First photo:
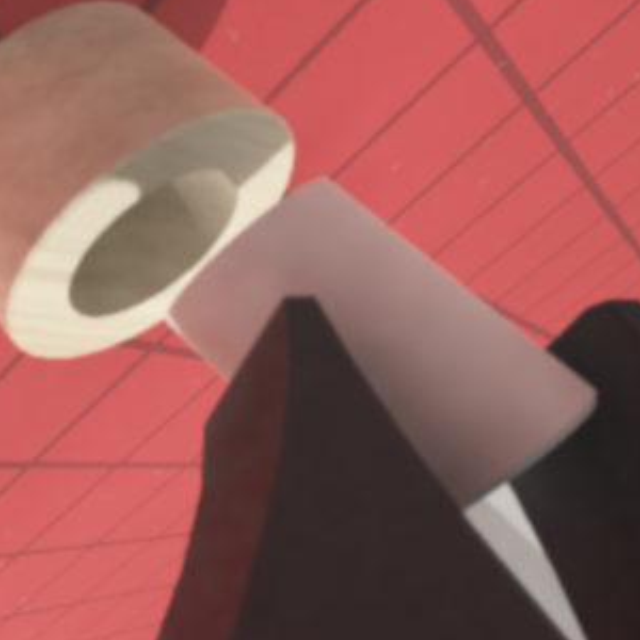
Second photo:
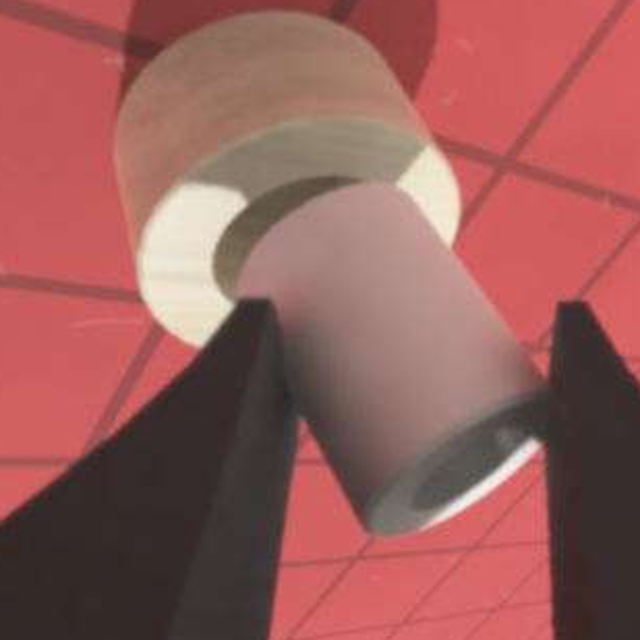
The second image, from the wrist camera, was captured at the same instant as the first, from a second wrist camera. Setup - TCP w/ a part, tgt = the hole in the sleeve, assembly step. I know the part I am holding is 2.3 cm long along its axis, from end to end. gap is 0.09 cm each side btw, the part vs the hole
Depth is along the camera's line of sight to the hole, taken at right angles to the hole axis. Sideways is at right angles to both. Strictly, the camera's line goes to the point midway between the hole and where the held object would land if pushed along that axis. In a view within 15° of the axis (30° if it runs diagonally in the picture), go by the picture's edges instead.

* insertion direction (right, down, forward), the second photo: [-0.40, -0.65, 0.65]
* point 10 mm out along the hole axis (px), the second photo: [340, 325]

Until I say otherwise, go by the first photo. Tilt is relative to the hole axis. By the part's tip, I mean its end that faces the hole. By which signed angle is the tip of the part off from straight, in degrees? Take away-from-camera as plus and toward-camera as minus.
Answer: -12°

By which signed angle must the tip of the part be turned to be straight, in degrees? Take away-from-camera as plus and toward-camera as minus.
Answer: +12°
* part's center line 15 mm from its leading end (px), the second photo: [418, 390]
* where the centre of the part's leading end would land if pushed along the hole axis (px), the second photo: [309, 199]
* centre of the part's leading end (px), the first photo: [245, 253]

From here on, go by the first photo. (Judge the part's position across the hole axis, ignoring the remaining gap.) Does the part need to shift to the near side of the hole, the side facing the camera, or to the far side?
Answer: far

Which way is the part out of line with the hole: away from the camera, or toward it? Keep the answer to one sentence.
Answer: It is out of line toward the camera.
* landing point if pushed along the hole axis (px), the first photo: [182, 194]
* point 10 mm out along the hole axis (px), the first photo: [227, 324]
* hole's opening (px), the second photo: [311, 251]
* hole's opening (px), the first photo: [153, 248]
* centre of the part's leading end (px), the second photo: [333, 256]
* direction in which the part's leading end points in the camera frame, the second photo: [-0.53, -0.68, 0.50]
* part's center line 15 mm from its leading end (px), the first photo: [400, 391]

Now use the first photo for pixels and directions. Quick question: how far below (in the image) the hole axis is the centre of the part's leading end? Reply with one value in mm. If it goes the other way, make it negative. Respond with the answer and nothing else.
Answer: -5.3

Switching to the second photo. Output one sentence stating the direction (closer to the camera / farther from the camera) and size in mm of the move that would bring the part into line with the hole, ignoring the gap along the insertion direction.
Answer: Move it 6.8 mm farther from the camera.

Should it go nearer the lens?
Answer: No
